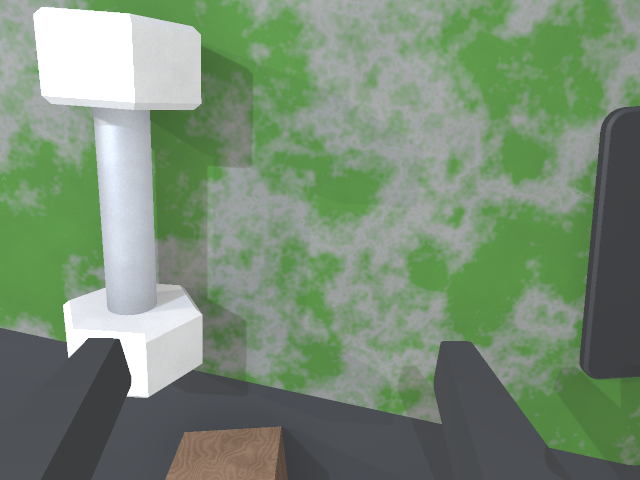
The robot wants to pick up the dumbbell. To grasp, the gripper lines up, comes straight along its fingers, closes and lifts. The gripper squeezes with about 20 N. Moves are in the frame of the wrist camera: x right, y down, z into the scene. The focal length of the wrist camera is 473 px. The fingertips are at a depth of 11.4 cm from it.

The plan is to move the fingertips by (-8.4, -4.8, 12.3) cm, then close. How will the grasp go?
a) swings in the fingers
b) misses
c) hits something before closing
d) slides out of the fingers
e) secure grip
e

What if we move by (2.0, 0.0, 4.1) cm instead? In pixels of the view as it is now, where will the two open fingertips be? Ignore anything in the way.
(238, 327) and (466, 329)

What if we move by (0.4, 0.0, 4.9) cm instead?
(195, 322) and (412, 324)

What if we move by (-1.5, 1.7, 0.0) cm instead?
(63, 428) and (374, 431)

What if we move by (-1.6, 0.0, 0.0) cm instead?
(60, 360) and (371, 363)

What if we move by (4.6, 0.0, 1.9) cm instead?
(315, 341) and (583, 344)

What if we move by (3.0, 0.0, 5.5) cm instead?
(272, 320) and (482, 321)

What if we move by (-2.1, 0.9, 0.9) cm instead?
(58, 383) and (346, 385)
